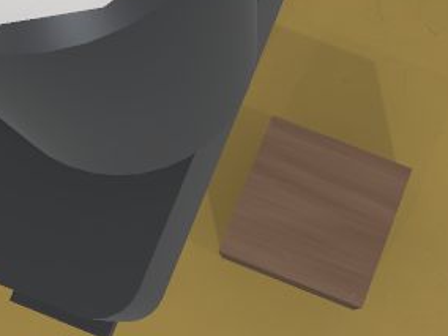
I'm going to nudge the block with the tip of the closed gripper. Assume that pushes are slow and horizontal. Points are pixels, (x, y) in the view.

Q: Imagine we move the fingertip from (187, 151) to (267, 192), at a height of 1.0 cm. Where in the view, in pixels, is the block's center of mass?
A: (313, 214)

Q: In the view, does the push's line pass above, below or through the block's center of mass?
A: Through it

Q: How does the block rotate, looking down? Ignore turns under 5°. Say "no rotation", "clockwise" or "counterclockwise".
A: no rotation
